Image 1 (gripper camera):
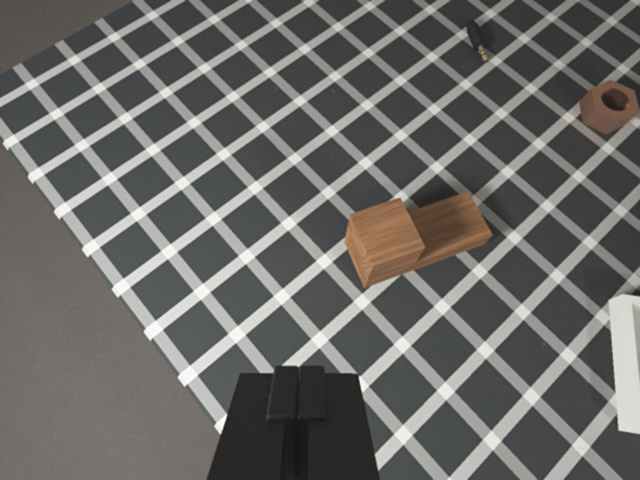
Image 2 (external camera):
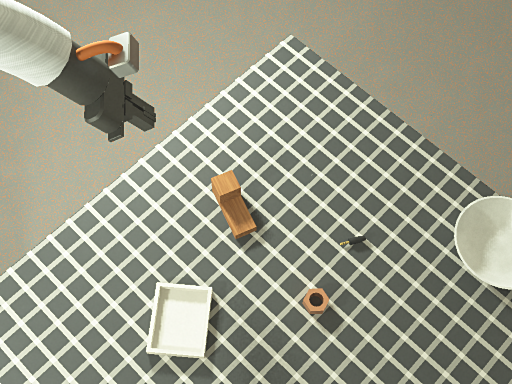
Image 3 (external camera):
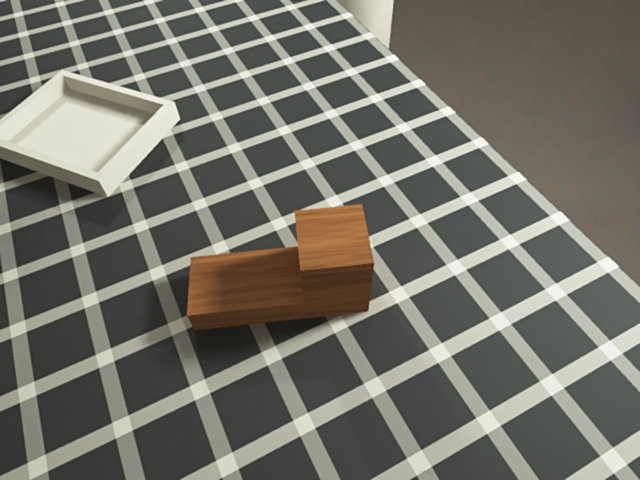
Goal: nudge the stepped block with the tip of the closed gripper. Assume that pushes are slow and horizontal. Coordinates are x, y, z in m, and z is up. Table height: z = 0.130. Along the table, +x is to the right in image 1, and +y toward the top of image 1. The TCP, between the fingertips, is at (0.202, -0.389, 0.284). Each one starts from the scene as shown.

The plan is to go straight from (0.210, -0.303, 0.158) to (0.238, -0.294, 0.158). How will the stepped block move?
It slides along with almost no turn.

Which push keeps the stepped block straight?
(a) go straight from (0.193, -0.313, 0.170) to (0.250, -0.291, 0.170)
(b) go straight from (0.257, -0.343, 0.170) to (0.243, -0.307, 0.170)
(a)

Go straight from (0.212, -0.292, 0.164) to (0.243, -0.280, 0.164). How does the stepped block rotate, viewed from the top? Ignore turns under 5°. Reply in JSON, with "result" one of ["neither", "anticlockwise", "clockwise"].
{"result": "clockwise"}

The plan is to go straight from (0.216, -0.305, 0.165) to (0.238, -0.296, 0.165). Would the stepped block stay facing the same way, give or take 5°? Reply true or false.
true

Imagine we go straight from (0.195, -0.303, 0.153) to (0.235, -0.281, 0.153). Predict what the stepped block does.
It slides, and turns clockwise by about 15° (seen from above).

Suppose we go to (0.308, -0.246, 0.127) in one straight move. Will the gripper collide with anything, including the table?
Yes

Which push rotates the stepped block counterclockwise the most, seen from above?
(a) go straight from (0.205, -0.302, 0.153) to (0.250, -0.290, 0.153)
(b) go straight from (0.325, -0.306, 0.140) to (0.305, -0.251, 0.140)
(b)
